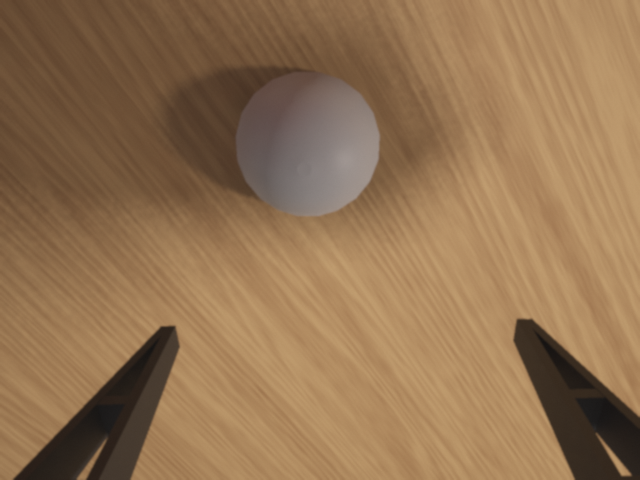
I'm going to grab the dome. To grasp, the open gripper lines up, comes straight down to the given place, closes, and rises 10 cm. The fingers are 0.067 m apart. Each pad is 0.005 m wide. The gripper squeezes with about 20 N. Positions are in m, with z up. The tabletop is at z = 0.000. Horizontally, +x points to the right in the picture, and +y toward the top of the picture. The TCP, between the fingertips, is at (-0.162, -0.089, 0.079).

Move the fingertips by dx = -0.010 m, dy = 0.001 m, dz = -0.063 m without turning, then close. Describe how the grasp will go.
It slips out of the fingers as they lift.

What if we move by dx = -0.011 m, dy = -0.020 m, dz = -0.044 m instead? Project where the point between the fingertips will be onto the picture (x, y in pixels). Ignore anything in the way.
(304, 295)

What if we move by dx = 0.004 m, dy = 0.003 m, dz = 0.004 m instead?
(365, 331)

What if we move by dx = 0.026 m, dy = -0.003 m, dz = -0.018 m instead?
(453, 294)

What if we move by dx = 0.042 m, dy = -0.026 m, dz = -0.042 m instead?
(481, 319)
